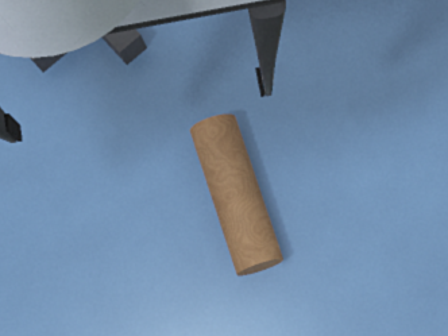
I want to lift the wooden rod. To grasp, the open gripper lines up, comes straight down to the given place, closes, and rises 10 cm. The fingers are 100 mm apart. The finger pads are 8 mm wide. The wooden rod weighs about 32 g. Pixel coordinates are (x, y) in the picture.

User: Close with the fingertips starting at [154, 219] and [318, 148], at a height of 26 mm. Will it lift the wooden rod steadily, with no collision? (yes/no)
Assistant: no
